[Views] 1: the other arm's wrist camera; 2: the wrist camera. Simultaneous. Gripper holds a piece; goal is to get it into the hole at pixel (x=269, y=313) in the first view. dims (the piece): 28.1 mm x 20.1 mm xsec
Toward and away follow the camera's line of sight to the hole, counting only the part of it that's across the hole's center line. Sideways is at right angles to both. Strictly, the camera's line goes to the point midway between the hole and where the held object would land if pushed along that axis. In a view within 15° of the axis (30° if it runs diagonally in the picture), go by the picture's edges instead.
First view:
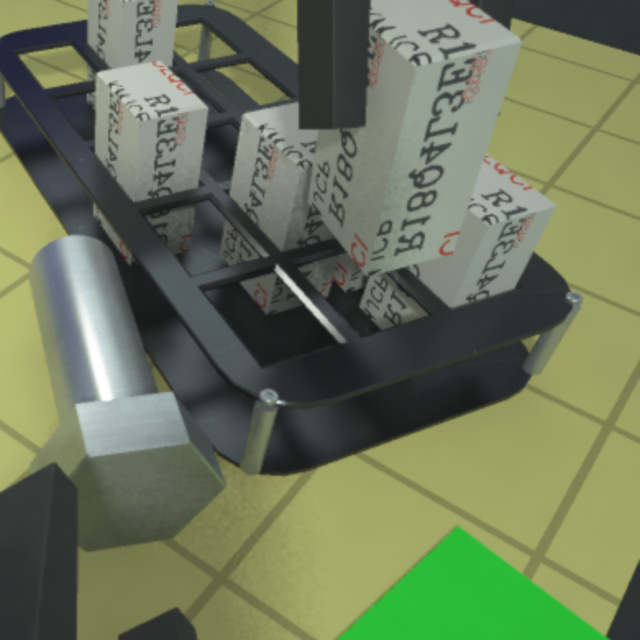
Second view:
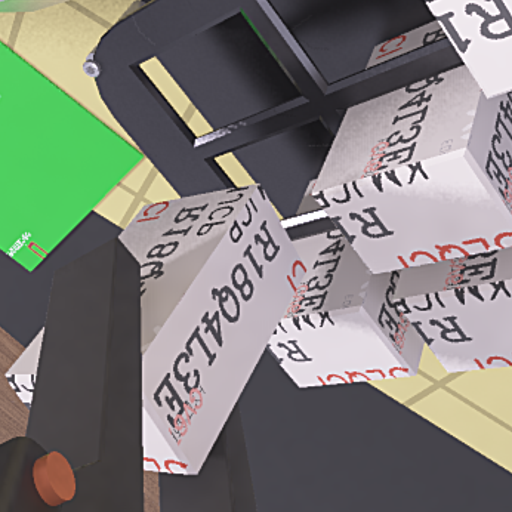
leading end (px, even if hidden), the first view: [376, 229]
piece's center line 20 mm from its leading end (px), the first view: [394, 152]
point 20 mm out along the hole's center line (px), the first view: [285, 245]
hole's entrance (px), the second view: [214, 82]
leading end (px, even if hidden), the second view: [224, 234]
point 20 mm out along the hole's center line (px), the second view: [175, 144]
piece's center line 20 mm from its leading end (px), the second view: [177, 302]
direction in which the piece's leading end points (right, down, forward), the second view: [0.48, -0.54, 0.69]
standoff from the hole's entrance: 21 mm
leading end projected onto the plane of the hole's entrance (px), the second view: [260, 164]
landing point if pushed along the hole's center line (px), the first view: [352, 301]
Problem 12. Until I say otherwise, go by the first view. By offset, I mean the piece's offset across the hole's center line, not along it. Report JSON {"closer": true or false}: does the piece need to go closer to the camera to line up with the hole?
{"closer": true}
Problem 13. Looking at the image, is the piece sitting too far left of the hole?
No
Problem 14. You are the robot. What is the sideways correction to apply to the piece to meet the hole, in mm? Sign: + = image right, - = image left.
-18 mm
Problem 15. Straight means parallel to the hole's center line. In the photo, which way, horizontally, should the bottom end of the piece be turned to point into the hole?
Left
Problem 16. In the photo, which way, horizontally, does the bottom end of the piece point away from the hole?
Right
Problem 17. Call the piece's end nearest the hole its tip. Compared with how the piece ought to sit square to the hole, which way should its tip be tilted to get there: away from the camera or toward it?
Toward it
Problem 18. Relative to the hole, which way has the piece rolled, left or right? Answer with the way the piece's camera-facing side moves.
left
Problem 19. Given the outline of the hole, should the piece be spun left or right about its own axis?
right
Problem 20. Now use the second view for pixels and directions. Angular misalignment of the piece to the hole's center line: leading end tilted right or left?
right
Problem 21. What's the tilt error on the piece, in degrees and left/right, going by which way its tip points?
5° right
